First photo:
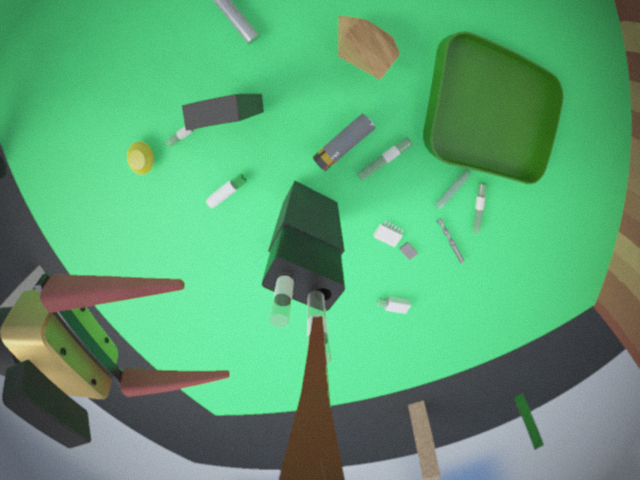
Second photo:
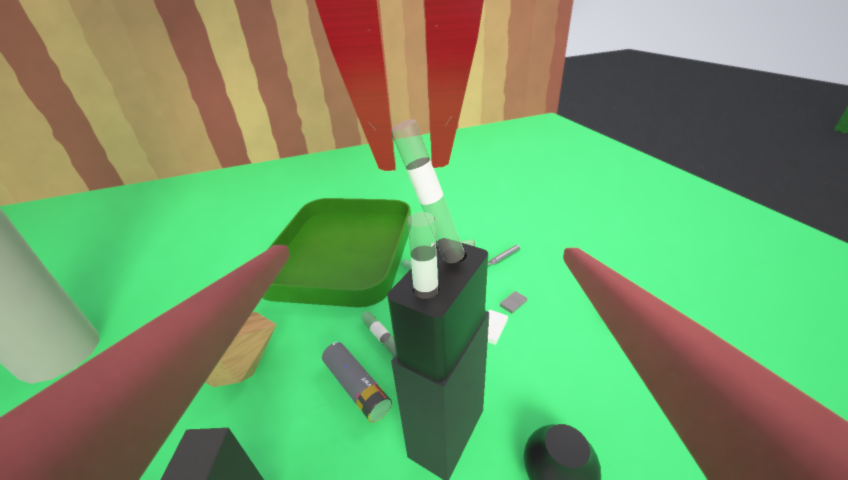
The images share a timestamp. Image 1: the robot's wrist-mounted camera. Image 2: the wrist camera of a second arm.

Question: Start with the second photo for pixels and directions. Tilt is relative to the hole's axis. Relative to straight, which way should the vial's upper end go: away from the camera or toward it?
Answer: Its upper end should go toward the camera.
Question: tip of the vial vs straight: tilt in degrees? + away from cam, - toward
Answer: -1.9°
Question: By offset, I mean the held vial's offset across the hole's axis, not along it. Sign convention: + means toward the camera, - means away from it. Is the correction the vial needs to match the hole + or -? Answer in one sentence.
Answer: The correction is -.
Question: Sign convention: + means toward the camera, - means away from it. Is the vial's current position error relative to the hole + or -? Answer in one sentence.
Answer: The error is +.
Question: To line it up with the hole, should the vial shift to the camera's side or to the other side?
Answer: the other side
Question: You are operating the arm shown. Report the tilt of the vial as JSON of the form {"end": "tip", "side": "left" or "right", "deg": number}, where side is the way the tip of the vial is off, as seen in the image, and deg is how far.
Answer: {"end": "tip", "side": "right", "deg": 17.1}
